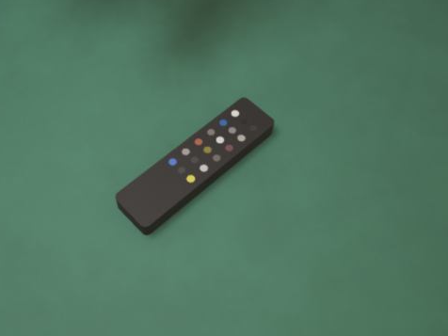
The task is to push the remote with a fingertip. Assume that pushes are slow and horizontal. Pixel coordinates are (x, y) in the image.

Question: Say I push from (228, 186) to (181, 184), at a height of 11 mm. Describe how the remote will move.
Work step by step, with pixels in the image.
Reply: In the image, it goes mostly left.
The center of mass is at (197, 162).
The push's line passes below the center of mass.
Pushing left, below the center of mass, turns it clockwise.
Answer: It slides, and turns clockwise by about 15° (seen from above).
